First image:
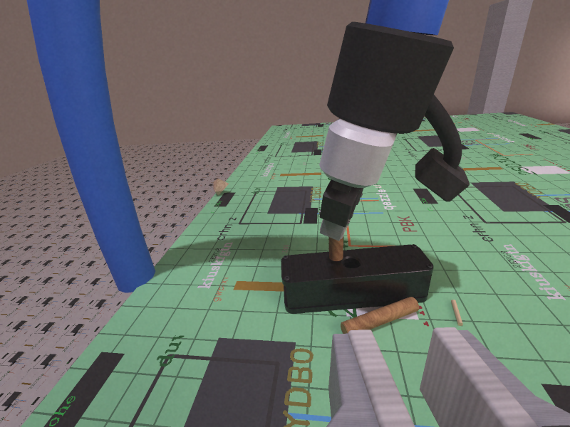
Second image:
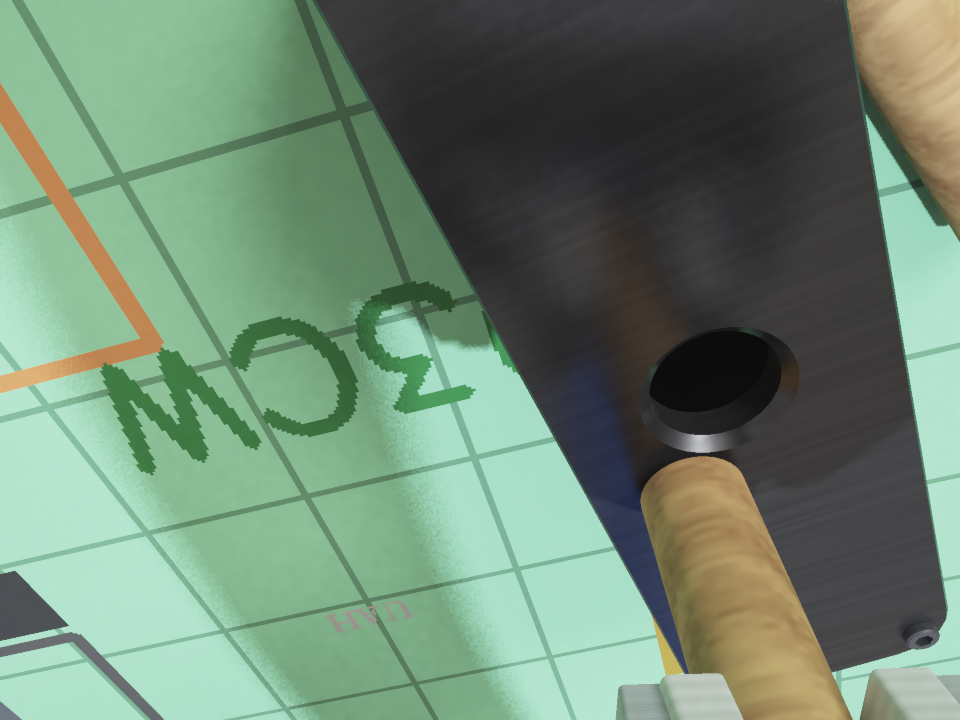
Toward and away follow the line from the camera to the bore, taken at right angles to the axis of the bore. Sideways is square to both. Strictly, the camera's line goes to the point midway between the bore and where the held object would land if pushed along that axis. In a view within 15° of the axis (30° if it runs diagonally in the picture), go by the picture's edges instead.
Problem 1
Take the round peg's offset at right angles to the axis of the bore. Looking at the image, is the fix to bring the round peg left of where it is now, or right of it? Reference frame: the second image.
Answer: The fix is to bring it right.

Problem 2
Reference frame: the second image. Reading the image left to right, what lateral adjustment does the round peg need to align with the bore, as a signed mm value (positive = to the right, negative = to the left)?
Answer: +8 mm

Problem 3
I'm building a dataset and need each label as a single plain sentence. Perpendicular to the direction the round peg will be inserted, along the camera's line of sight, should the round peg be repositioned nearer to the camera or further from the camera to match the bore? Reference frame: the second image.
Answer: It should be repositioned nearer to the camera.

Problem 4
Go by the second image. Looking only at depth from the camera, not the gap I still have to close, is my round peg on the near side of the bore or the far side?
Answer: It's on the far side.
